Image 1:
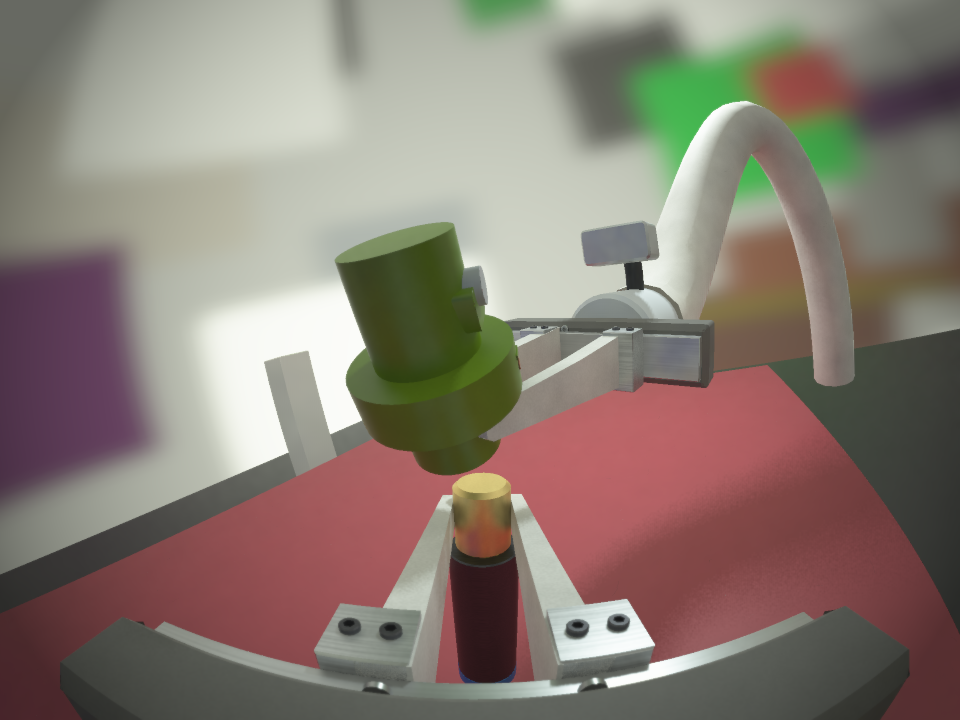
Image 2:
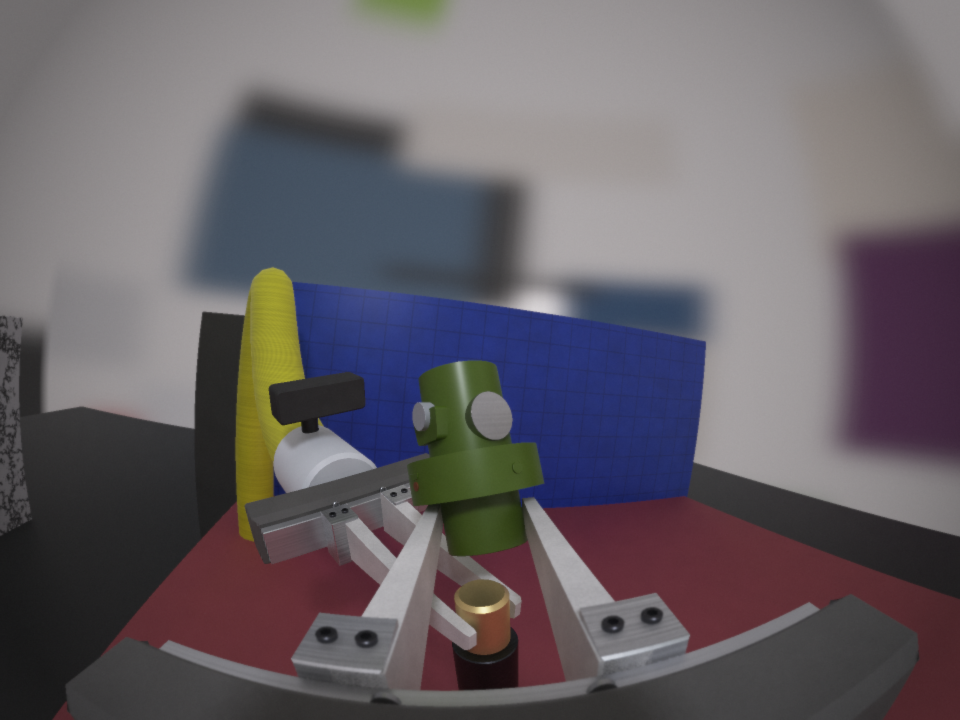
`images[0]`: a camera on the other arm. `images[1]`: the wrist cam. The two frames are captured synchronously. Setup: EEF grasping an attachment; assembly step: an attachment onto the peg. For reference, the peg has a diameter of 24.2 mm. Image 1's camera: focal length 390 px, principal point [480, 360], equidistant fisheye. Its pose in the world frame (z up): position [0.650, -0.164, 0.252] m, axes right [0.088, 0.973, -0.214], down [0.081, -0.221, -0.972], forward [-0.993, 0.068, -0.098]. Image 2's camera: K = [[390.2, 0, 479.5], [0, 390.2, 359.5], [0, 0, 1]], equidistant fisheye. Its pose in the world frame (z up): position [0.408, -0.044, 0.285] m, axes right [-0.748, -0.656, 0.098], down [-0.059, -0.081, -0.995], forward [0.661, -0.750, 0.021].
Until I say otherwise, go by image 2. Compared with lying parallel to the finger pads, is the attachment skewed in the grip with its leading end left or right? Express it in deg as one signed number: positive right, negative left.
7

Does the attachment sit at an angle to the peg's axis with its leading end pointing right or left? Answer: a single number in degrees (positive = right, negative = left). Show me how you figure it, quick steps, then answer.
Leading end at [488, 547]
50 mm back along its center line: [468, 437]
If it were straight, that would be at [482, 439]
The difference has a component of 14.2 px left
At about 2.38 px/mm, that's 14.2 / 2.38 = 6.0 mm
Its rear end leans asin(6.0 / 50) = 7° that way, so its leading end points right
Answer: 7

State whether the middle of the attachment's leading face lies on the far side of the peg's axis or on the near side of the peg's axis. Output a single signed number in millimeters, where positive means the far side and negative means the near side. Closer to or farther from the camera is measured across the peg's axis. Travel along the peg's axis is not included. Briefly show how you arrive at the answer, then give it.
Image 2: leading end at [488, 547], peg at [481, 592]
Image 1: leading end at [457, 442], peg at [481, 482]
Let g be the gap along the axis, d the offset away from image 2's camera, and s the offset to the right in image 2
s ≈ 4.1 mm
In image 2 it looks 20.1 mm out along the axis: 0.77 g + 0.63 d - 0.01 s = 20.1
In image 1 it looks 15.6 mm out along the axis: 0.91 g - 0.31 d + 0.28 s = 15.6
Solving: g = 18.9 mm, d = 8.9 mm
Answer: 8.9

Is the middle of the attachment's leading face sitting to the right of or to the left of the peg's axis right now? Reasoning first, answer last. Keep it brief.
Leading end at [488, 547], peg at [481, 592]
Gap along the axis ≈ 18.9 mm
Pushed straight on, it lands at [490, 580]
Its miss has a component of 9.3 px right
Scale that way ≈ 2.25 px/mm
Offset = 9.3 / 2.25 = 4.1 mm
Answer: Right

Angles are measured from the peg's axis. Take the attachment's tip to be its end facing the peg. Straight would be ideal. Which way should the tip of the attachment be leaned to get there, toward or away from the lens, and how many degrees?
Away from the lens, 24°

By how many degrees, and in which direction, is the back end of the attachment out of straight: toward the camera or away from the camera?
24°, away from the camera

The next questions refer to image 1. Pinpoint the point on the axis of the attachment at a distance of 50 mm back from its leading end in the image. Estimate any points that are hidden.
[419, 328]

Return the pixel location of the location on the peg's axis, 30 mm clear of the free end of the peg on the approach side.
[479, 412]

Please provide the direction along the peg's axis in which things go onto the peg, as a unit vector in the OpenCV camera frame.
[0.03, 0.99, 0.12]

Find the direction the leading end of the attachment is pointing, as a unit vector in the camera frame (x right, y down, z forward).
[0.21, 0.85, 0.49]

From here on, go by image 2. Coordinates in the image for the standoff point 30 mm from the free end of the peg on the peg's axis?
[477, 536]

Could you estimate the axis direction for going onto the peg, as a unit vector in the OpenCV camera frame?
[0.05, 0.99, 0.09]

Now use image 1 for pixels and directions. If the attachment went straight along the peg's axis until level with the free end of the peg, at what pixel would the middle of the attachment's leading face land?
[459, 486]
